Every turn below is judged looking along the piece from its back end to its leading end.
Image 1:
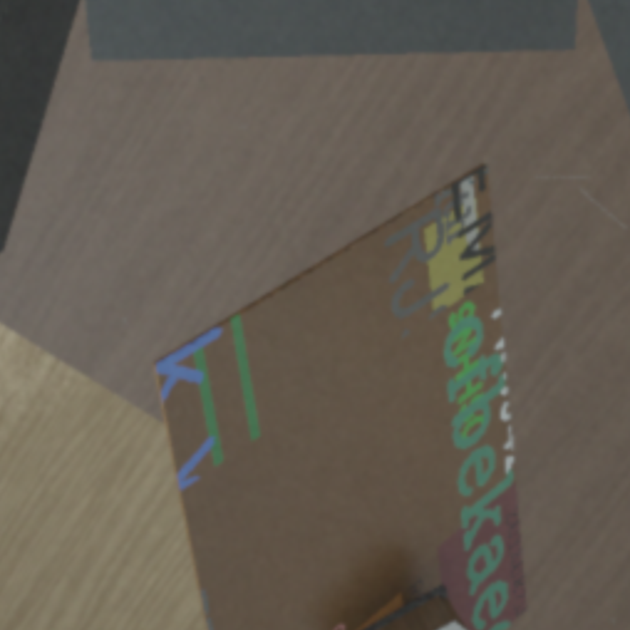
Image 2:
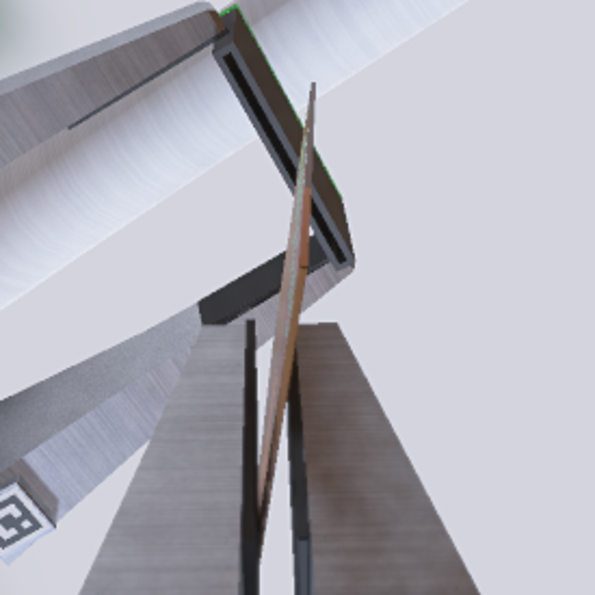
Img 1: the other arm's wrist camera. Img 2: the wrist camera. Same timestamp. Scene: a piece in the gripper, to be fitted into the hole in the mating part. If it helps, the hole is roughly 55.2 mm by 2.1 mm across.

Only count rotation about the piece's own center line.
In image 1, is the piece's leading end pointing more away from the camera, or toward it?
Toward
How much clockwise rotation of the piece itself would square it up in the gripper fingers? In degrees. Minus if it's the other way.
-9
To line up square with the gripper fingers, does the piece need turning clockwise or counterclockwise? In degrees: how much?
Counterclockwise, 9°
